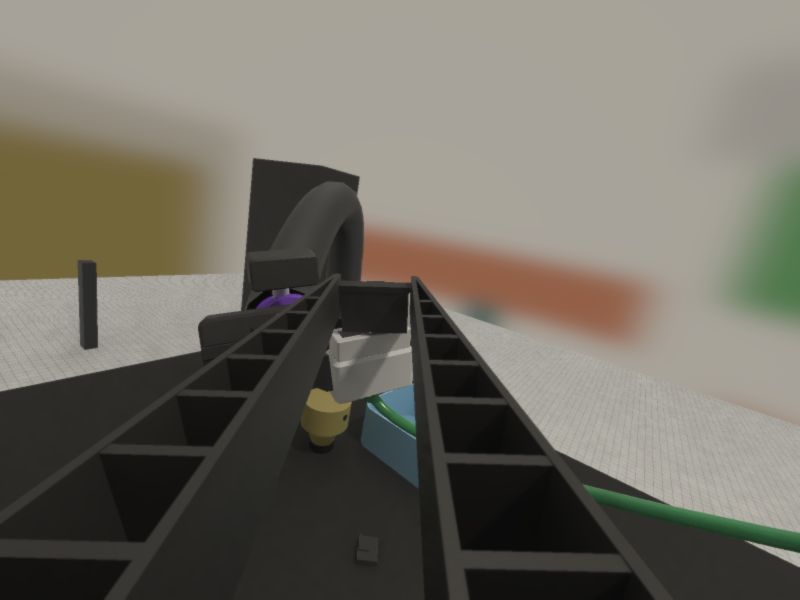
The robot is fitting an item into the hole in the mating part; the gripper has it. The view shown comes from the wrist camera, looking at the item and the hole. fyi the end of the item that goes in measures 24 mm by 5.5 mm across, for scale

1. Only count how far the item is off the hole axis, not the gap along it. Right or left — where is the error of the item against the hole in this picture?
Right
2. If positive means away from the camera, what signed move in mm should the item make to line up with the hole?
+3.3 mm
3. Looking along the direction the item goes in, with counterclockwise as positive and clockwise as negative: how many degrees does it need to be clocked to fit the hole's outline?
27°
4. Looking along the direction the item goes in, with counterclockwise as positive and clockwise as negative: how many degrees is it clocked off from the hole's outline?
-27°
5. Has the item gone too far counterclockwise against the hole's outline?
No
